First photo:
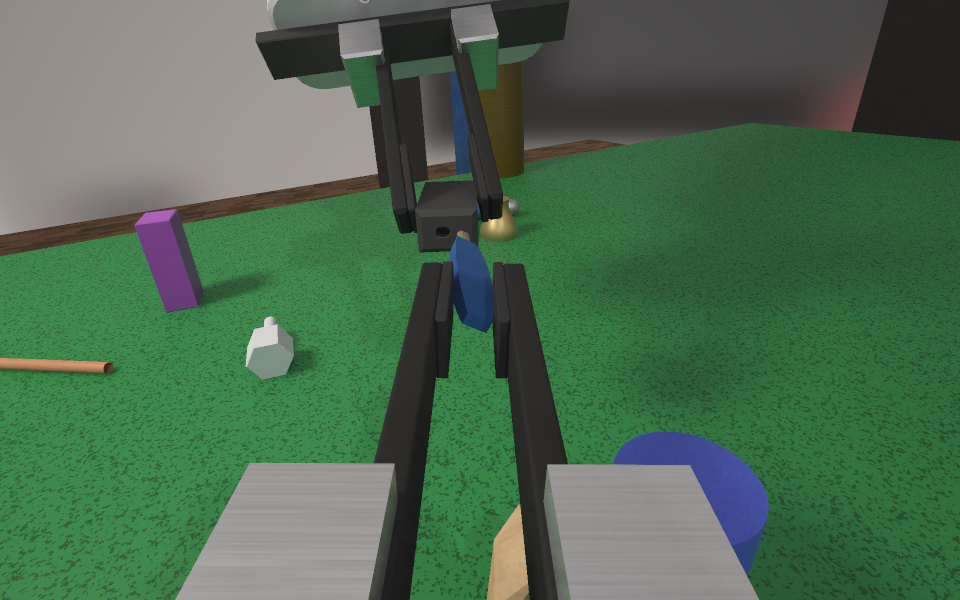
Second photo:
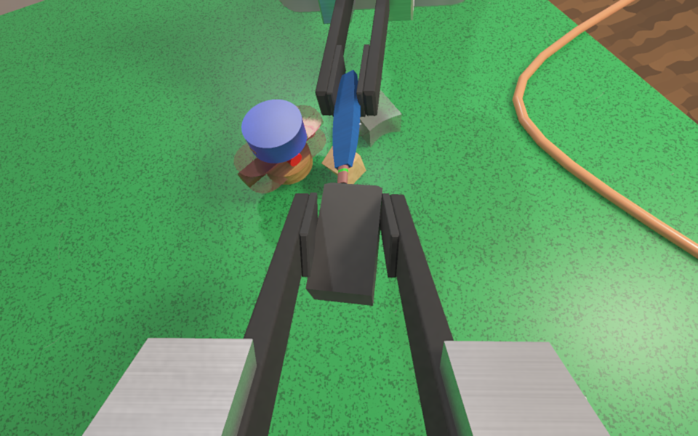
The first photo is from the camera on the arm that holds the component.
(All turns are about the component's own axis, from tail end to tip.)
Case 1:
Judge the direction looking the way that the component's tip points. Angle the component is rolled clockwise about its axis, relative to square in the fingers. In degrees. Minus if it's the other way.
27
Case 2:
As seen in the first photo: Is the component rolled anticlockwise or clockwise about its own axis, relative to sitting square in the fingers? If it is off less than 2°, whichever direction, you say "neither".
clockwise
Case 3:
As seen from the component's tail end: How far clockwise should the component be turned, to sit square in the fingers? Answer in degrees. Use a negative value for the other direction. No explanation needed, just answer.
-27
